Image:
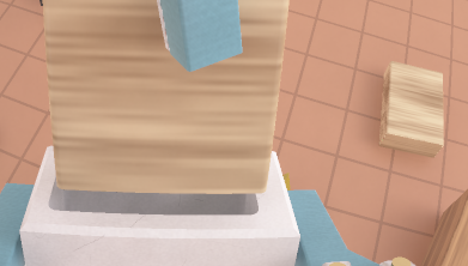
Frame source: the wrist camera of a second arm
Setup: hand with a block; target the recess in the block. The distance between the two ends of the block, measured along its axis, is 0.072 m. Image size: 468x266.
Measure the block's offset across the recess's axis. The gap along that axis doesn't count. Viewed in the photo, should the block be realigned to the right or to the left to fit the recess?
Left
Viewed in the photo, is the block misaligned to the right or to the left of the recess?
Right
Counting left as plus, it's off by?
-1.9 mm
